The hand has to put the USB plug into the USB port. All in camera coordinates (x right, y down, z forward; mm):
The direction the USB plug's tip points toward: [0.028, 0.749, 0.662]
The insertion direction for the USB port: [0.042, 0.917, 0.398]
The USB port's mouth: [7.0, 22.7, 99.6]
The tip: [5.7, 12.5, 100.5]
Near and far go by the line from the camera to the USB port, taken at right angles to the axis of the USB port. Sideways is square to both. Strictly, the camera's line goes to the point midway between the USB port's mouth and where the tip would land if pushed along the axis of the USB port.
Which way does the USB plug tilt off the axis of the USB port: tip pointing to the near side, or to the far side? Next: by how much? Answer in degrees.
far side, 18°
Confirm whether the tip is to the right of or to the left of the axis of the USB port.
left
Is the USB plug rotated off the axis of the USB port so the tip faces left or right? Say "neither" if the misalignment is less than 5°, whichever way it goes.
neither
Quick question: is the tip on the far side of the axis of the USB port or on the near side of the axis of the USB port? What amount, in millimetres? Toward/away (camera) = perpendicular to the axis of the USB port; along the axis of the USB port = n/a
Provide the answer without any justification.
far side, 4.8 mm
